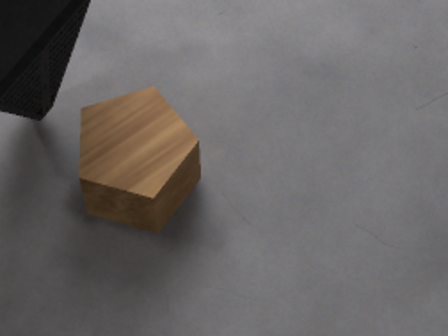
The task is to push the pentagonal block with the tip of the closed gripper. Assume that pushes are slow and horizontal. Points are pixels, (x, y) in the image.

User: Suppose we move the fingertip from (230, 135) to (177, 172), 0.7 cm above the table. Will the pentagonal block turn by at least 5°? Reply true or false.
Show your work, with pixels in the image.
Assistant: In the image, it goes mostly left.
The center of mass is at (136, 160). Projected to the push's height, it's at (138, 173).
The push's line passes below the center of mass.
Pushing left, below the center of mass, turns it clockwise.
Answer: true
